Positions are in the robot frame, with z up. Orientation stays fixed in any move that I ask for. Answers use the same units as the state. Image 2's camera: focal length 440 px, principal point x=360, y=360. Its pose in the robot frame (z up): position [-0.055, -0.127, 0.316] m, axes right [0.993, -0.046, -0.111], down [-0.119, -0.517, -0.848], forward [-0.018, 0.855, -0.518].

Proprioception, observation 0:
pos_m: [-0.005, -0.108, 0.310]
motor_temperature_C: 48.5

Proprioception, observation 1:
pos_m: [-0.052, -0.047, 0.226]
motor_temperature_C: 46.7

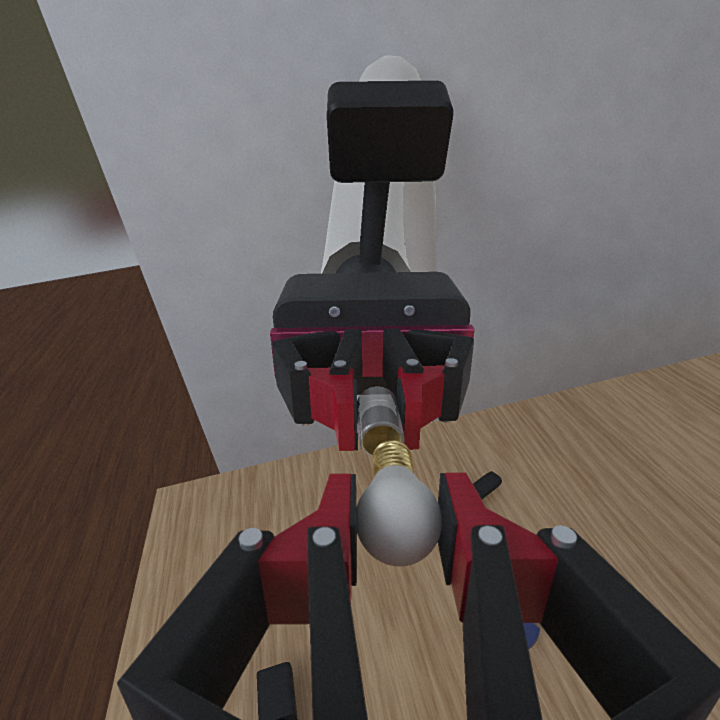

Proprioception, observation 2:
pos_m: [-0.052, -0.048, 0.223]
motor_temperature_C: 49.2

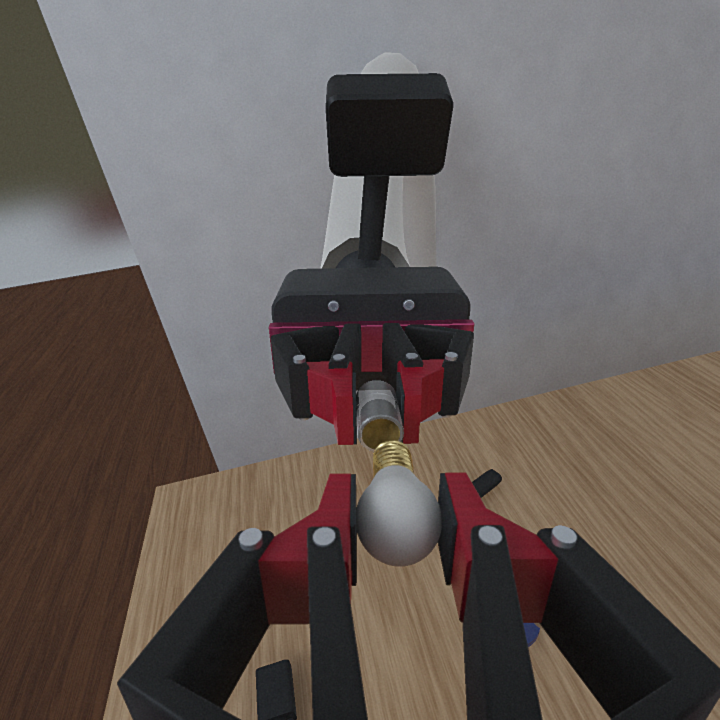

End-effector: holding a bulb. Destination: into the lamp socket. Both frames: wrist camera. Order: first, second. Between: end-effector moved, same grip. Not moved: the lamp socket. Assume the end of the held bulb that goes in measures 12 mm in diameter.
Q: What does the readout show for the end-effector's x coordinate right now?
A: -0.052
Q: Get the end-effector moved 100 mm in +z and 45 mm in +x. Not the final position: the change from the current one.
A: [0.045, 0.000, 0.100]
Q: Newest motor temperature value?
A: 49.2 C
